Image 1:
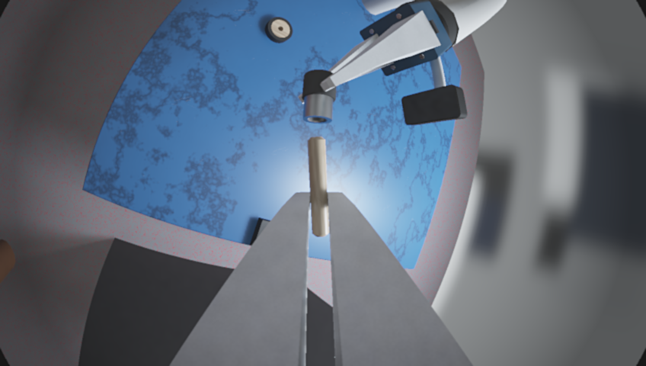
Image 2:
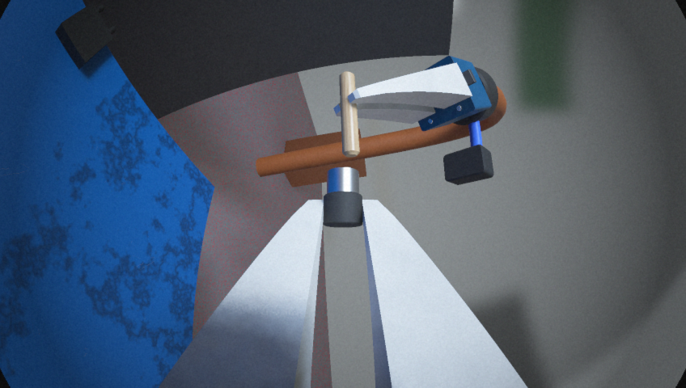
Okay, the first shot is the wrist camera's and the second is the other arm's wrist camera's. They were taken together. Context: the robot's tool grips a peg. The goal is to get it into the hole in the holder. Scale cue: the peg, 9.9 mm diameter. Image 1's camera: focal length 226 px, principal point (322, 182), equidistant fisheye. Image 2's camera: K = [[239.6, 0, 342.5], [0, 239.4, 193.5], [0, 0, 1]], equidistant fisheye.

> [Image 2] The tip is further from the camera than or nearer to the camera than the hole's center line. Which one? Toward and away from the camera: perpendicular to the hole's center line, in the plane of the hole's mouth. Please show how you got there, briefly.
Image 2: tip at (351, 155), hole at (342, 172)
Image 1: tip at (316, 137), hole at (317, 119)
Let g be the gap along the axis, d the offset away from image 2's camera, and s the offset to the right in image 2
s ≈ 4.6 mm
In image 2 it looks 9.8 mm out along the axis: 0.94 g - 0.34 d + 0.01 s = 9.8
In image 1 it looks -0.2 mm across the axis (right is positive): -0.85 d + 0.53 s = -0.2
Solving: g = 11.5 mm, d = 3.1 mm
Answer: further

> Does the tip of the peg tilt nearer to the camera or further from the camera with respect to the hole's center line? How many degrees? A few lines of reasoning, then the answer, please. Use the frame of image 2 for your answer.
Tip at (351, 155)
50 mm back along its center line: (347, 81)
If it were straight, that would be at (350, 87)
The difference has a component of 6.9 px nearer to the camera
At about 0.97 px/mm, that's 6.9 / 0.97 = 7.1 mm
Its tail end leans asin(7.1 / 50) = 8° that way, so its tip points further from the camera
Answer: further, 8°

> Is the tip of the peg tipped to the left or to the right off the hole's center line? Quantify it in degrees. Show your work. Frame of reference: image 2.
Tip at (351, 155)
50 mm back along its center line: (347, 81)
If it were straight, that would be at (350, 87)
The difference has a component of 2.9 px to the left
At about 1.54 px/mm, that's 2.9 / 1.54 = 1.9 mm
Its tail end leans asin(1.9 / 50) = 2° that way, so its tip points to the right
Answer: right, 2°
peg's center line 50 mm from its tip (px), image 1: (320, 225)
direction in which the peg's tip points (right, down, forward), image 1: [-0.04, -0.99, -0.12]
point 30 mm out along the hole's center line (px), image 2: (342, 125)
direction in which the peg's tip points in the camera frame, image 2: [0.04, 0.99, -0.11]
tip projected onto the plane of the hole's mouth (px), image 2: (351, 174)
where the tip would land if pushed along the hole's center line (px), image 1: (317, 117)

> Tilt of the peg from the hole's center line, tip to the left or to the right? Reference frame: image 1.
left

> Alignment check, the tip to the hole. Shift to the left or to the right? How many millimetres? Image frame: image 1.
right, 0.2 mm
